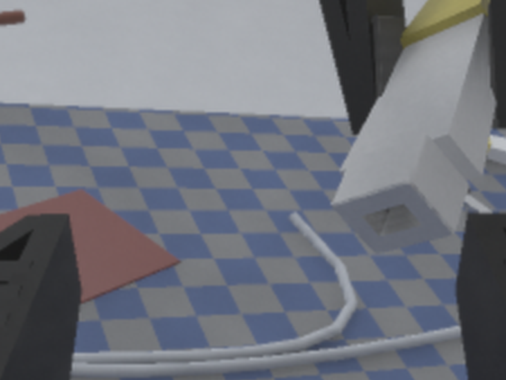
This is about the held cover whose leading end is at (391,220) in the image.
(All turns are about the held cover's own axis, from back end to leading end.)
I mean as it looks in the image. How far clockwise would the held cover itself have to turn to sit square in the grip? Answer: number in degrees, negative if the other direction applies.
+20
